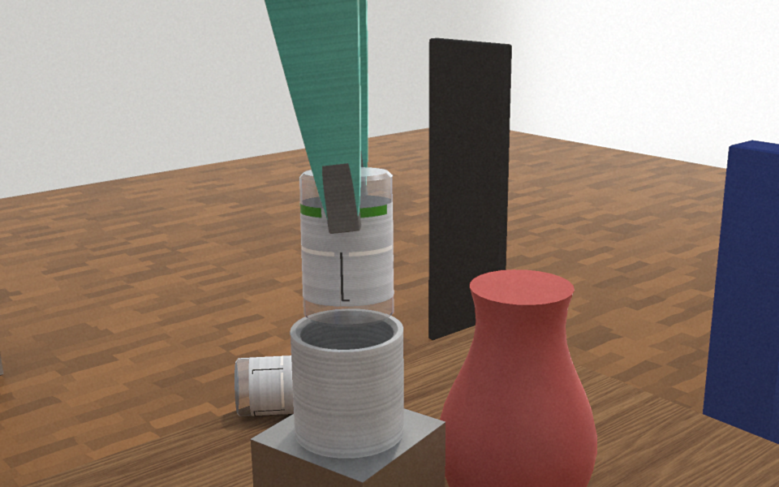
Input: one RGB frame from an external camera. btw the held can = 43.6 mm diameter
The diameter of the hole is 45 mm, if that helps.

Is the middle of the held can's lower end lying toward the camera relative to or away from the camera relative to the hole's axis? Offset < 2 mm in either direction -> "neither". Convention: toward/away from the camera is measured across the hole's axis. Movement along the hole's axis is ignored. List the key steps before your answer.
Bottom at [348, 315], hole at [346, 329]
Gap along the axis ≈ 4.9 mm
Pushed straight in, it lands at [349, 325]
Its miss has a component of 3.9 px away from the camera
Scale that way ≈ 0.79 px/mm
Offset = 3.9 / 0.79 = 4.9 mm
Answer: away
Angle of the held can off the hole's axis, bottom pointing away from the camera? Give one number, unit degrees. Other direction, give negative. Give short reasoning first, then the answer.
Bottom at [348, 315]
30 mm back along its center line: [347, 254]
If it were straight, that would be at [347, 256]
The difference has a component of 2.0 px away from the camera
At about 0.65 px/mm, that's 2.0 / 0.65 = 3.1 mm
Its upper end leans asin(3.1 / 30) = 6° that way, so its bottom points toward the camera
Answer: -6
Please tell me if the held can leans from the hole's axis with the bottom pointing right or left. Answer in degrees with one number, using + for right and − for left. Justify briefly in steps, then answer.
Bottom at [348, 315]
30 mm back along its center line: [347, 254]
If it were straight, that would be at [347, 256]
The difference has a component of 0.3 px right
At about 2.11 px/mm, that's 0.3 / 2.11 = 0.1 mm
Its upper end leans asin(0.1 / 30) = 0° that way
Answer: 0
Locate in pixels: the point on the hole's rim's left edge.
[299, 330]
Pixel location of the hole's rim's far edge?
[346, 312]
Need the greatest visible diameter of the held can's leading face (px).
82
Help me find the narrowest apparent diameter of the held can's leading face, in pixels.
22
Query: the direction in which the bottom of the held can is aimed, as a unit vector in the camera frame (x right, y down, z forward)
[0.01, 0.98, 0.19]
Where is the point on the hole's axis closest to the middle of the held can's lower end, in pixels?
[346, 319]
